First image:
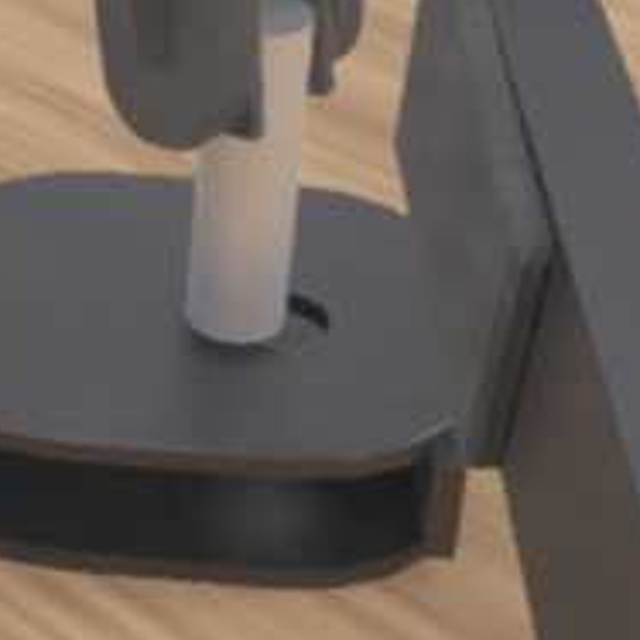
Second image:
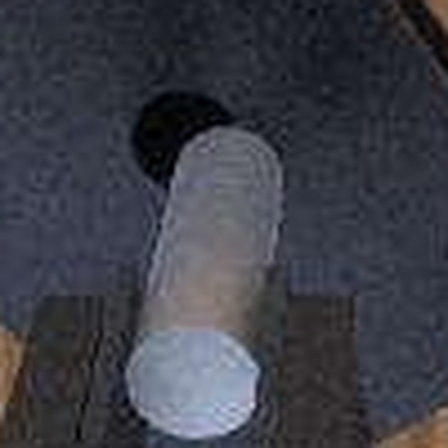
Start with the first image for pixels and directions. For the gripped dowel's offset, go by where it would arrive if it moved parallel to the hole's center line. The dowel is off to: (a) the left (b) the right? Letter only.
a

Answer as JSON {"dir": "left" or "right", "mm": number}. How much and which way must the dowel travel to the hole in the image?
{"dir": "right", "mm": 4.2}

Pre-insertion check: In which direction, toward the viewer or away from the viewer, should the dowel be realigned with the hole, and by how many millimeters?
Away from the viewer, 1.7 mm
